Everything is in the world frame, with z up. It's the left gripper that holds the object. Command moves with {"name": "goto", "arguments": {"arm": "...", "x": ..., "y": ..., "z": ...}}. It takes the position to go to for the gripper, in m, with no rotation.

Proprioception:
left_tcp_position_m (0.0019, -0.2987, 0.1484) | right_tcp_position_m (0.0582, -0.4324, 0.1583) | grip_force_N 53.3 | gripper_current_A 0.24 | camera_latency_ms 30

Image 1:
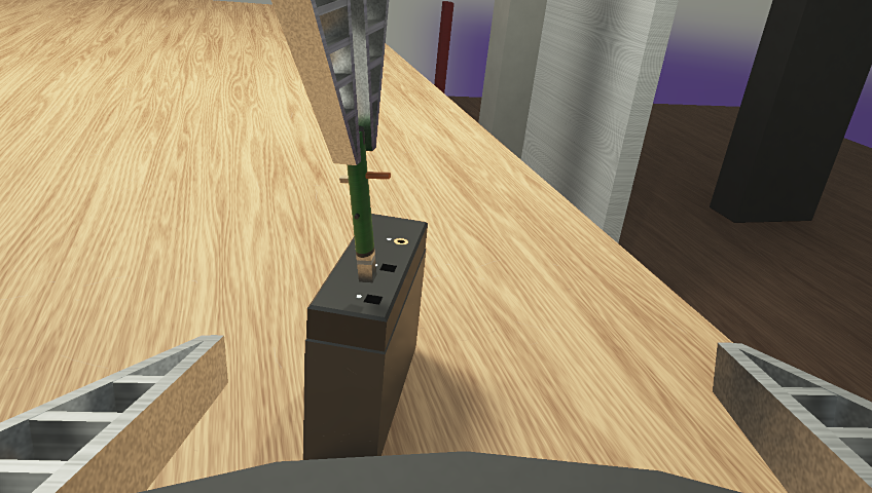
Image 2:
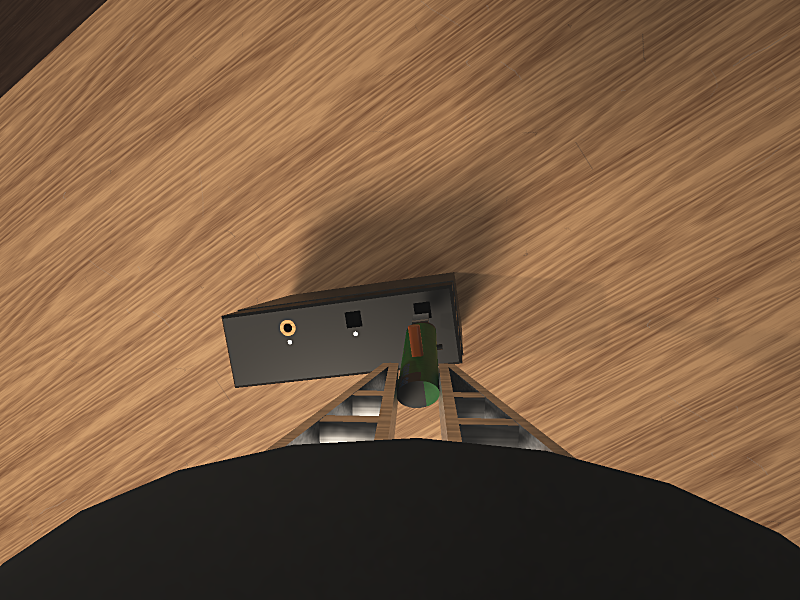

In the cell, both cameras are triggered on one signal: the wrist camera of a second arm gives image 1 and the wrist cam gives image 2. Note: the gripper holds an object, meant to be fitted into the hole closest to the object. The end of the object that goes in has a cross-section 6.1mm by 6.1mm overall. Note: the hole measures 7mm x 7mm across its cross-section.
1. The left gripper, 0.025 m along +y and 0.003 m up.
{"name": "goto", "arguments": {"arm": "left", "x": 0.0019, "y": -0.2737, "z": 0.1514}}
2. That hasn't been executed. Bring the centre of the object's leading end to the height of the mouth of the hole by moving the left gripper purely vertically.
{"name": "goto", "arguments": {"arm": "left", "x": 0.0019, "y": -0.2987, "z": 0.1388}}
